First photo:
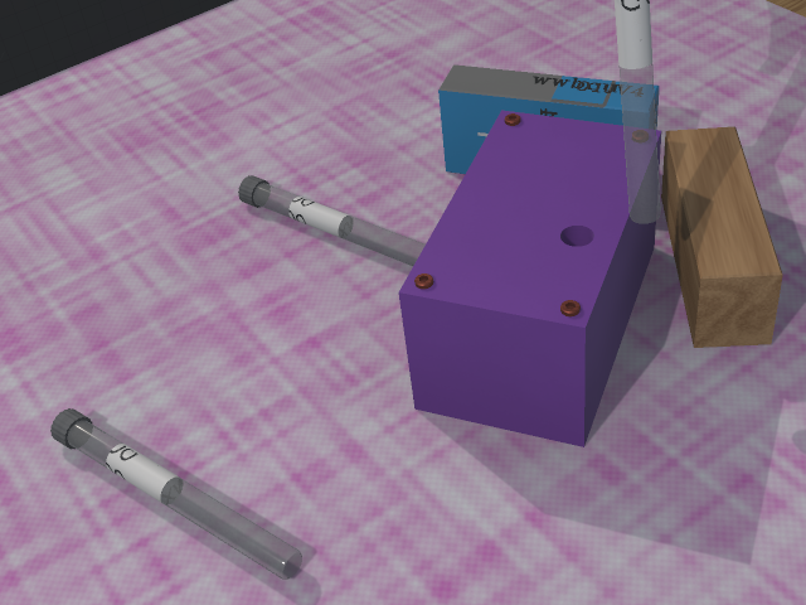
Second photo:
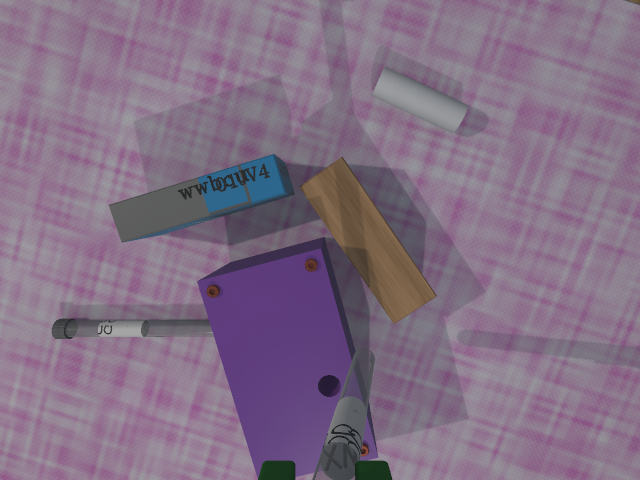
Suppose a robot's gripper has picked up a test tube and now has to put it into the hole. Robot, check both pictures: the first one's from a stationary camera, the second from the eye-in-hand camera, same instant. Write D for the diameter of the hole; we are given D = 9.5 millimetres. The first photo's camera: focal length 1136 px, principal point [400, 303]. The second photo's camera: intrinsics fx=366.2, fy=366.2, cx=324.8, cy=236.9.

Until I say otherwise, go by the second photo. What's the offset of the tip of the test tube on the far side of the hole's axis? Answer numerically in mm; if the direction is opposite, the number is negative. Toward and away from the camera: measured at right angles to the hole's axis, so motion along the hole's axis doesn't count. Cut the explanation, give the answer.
-12
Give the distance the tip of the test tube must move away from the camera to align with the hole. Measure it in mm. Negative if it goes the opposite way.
12
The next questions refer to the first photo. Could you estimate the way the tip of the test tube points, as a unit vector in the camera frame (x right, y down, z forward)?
[0.17, 0.83, 0.53]
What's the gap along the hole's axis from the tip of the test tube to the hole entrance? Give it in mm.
3 mm
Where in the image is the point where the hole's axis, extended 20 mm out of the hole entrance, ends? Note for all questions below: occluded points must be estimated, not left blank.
[577, 178]
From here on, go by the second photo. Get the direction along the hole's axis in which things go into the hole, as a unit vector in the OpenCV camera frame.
[0.03, -0.10, 0.99]
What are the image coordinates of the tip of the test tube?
[364, 358]
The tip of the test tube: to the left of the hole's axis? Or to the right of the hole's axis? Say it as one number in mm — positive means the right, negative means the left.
15
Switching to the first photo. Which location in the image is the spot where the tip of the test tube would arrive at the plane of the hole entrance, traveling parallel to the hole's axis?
[644, 225]
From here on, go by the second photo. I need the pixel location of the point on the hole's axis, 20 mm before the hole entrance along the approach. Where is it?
[328, 413]
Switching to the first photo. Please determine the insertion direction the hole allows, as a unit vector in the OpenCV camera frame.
[0.10, 0.73, 0.67]
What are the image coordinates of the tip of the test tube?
[645, 217]
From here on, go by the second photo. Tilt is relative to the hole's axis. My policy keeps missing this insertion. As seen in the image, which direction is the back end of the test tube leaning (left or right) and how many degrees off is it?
Left, 9 degrees
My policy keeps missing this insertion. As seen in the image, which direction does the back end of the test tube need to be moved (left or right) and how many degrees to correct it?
Right, 9 degrees
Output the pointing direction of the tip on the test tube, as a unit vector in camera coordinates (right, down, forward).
[0.18, 0.00, 0.98]
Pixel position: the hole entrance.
[329, 386]
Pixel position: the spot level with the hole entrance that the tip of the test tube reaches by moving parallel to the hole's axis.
[363, 355]
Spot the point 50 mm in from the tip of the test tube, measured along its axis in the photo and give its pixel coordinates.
[349, 418]
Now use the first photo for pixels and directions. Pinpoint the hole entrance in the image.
[577, 235]
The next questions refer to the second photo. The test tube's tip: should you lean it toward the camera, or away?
toward
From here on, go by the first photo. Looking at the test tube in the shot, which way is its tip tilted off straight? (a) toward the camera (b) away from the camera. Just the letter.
a
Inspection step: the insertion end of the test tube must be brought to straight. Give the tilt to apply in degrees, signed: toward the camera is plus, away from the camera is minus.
-9°
